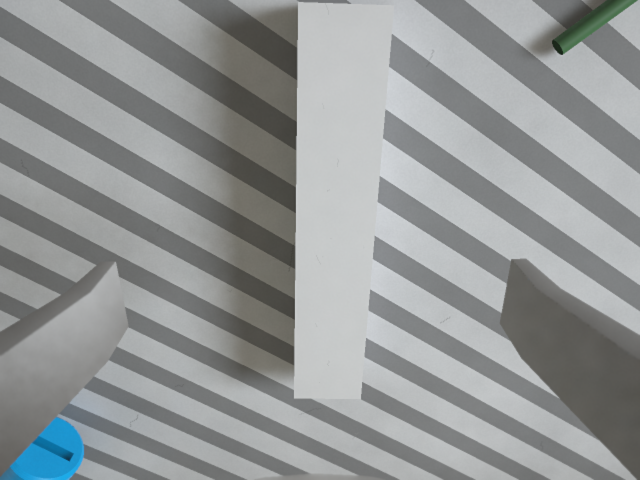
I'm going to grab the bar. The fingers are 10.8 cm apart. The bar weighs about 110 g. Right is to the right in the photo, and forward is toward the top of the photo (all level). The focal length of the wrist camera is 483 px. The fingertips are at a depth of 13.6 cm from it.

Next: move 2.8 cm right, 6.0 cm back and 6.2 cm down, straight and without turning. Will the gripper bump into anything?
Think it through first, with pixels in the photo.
Path of the gripper's tip: [314, 293] to [376, 335]
Height above the table: 8.2 cm to 1.9 cm
Nothing is in the way.
Answer: No.
